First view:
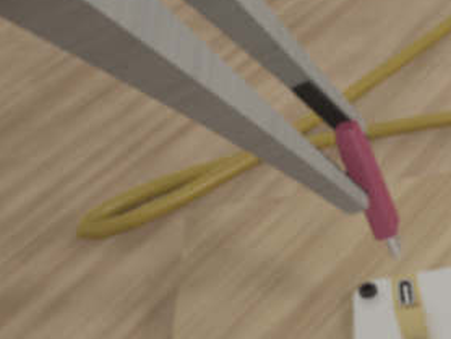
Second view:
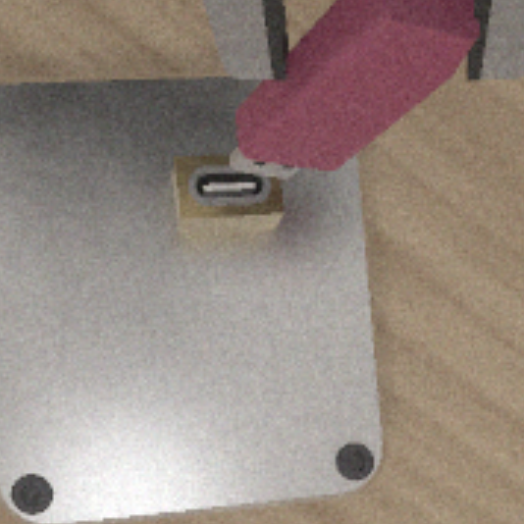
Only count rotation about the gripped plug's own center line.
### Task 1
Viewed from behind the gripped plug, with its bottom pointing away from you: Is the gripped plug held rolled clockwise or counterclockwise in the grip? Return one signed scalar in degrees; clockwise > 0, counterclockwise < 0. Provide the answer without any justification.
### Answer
-6

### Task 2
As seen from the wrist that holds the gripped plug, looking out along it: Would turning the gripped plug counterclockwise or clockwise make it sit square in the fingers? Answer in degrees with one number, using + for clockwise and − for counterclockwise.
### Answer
6
